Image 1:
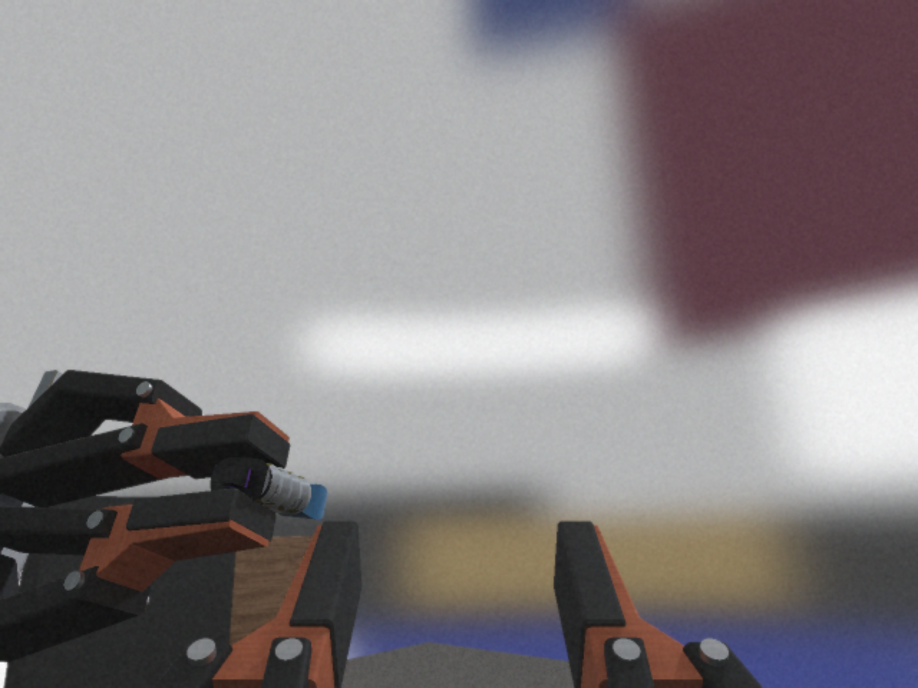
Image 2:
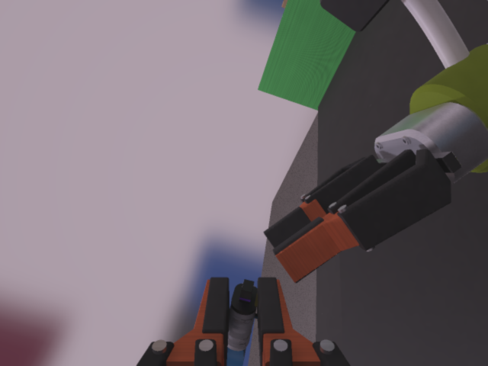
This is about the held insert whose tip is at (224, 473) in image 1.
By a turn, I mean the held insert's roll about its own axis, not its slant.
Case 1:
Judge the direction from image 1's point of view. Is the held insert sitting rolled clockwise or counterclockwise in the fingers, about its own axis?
clockwise

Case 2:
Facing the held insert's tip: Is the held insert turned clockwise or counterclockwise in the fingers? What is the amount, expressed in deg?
9 degrees clockwise

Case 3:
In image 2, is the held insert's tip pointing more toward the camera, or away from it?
toward

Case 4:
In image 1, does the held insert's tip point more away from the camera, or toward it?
toward

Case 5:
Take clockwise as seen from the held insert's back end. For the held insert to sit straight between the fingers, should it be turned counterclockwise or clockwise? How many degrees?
9 degrees clockwise

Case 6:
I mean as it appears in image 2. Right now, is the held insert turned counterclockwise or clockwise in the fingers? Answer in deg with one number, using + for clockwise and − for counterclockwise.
9
